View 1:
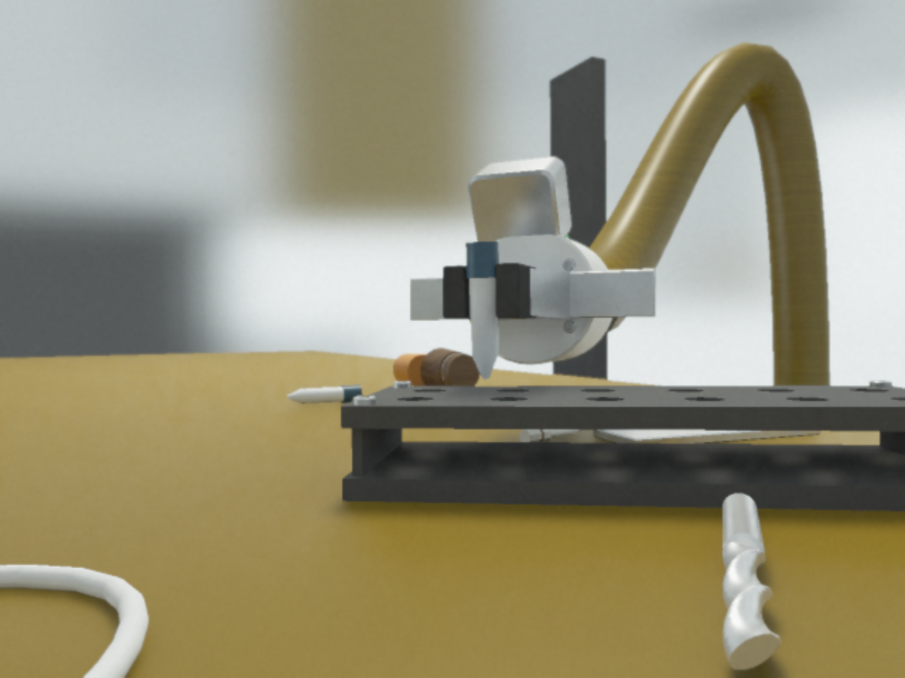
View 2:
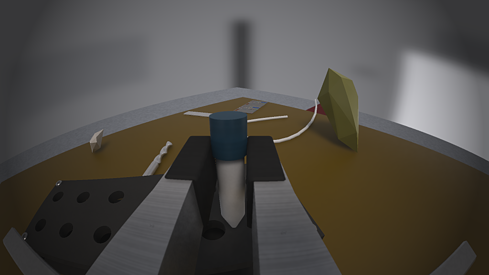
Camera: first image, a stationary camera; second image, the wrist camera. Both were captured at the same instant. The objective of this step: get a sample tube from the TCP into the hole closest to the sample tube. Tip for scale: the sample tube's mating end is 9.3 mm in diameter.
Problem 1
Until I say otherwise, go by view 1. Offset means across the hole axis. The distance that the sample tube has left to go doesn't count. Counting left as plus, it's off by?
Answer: 8.9 mm

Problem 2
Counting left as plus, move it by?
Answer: -8.9 mm

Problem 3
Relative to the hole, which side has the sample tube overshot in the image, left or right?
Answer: Left

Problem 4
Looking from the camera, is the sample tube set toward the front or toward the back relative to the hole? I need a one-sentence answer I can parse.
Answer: It is set toward the back.

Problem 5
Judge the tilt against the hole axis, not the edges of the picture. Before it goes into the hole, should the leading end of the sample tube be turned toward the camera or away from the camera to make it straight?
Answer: toward
